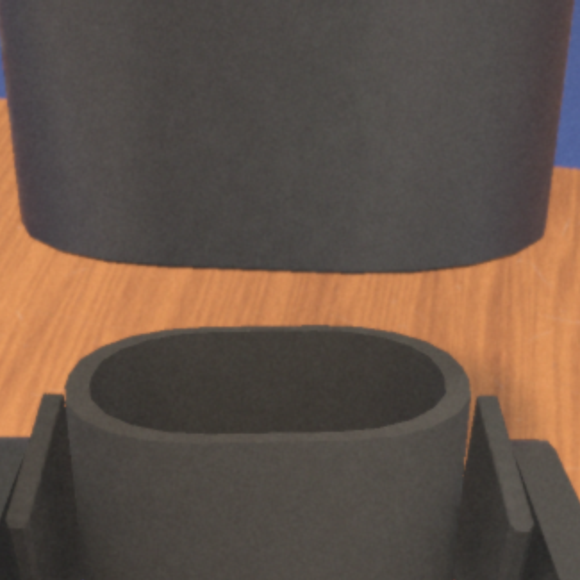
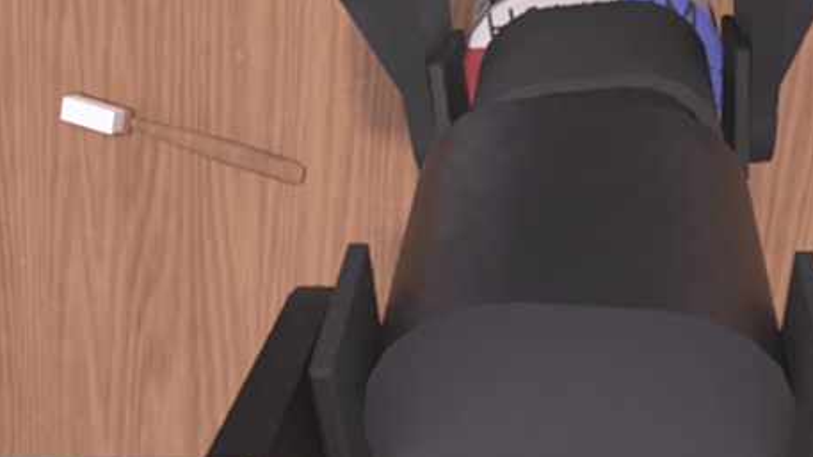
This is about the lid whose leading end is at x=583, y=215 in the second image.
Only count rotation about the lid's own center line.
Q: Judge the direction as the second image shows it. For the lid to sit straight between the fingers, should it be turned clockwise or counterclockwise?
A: Counterclockwise
